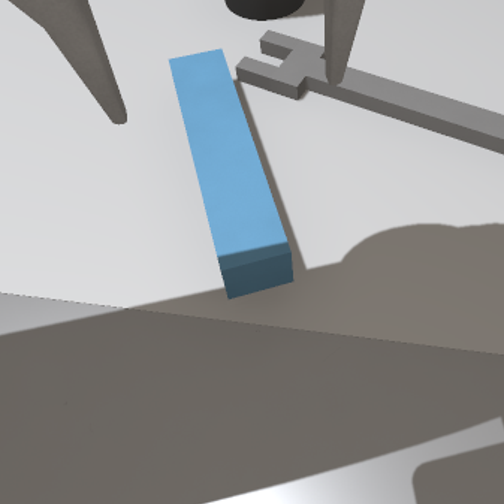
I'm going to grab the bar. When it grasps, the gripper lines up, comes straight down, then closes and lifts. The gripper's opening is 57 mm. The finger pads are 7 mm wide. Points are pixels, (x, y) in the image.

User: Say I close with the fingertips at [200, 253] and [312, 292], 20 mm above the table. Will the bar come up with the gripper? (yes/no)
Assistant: no
